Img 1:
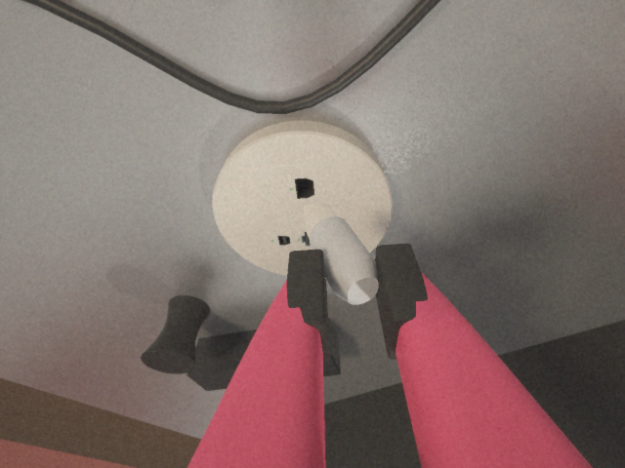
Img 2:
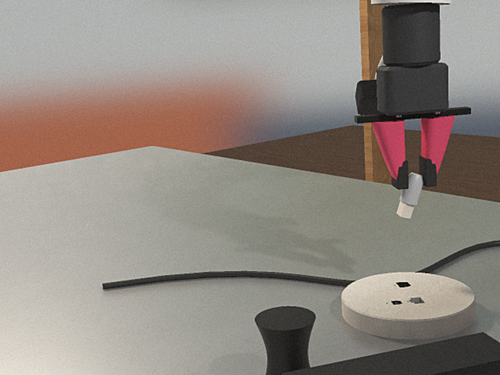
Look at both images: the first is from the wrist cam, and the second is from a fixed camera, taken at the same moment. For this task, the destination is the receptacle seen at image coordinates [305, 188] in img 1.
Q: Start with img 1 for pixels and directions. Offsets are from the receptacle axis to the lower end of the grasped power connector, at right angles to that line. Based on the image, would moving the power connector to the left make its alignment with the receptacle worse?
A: No
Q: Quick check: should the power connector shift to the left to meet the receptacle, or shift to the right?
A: It should shift to the left.
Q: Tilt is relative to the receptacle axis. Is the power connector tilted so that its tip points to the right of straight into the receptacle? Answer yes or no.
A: no
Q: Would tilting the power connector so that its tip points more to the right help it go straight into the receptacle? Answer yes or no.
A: yes
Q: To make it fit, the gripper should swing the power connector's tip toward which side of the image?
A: Right
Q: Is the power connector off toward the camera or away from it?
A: toward
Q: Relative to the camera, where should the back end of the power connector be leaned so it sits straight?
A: Away from the camera
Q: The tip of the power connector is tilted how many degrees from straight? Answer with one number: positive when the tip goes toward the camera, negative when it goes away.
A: -3°
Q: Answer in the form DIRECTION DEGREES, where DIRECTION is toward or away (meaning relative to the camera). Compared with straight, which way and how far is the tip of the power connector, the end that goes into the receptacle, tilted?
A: away 3
